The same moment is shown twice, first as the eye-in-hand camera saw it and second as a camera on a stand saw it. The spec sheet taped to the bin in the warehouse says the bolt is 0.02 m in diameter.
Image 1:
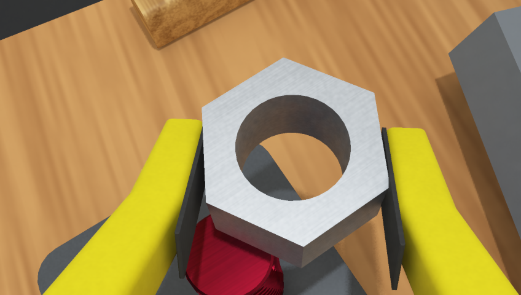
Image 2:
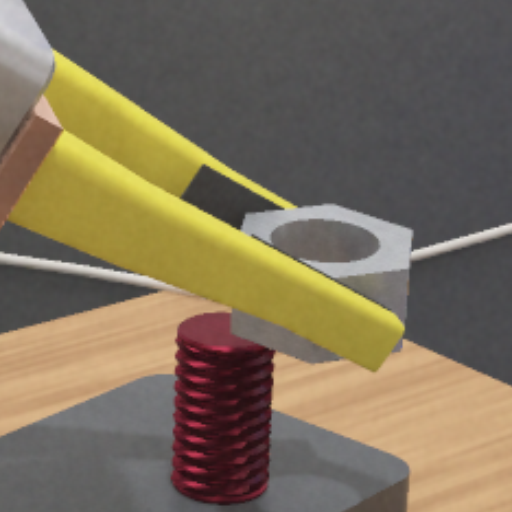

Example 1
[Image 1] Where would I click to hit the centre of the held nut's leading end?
(291, 178)

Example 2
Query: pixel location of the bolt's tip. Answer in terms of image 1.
(227, 254)

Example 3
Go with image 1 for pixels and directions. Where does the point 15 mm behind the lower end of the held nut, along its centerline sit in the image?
(292, 150)

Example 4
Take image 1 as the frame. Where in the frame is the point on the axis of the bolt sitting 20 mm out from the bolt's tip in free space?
(210, 226)

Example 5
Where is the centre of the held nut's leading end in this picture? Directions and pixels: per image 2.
(319, 322)

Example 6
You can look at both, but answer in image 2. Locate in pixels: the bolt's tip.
(226, 329)

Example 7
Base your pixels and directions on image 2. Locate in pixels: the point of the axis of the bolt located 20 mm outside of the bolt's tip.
(230, 232)

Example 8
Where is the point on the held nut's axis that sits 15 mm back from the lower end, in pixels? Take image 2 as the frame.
(324, 250)

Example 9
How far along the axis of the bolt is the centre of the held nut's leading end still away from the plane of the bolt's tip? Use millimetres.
5.7 mm

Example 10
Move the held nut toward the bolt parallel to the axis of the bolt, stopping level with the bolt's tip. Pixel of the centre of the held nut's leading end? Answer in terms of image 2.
(317, 350)

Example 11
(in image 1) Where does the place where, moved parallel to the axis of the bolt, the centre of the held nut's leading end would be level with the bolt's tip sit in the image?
(293, 188)

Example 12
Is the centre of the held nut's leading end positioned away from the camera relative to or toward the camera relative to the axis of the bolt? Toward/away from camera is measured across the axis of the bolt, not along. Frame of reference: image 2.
Toward

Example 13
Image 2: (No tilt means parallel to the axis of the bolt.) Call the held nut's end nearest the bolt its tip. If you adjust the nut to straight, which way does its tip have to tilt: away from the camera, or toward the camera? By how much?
Toward the camera, 3.4 degrees

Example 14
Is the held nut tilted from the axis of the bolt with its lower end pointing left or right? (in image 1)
Left

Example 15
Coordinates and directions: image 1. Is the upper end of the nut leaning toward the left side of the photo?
No
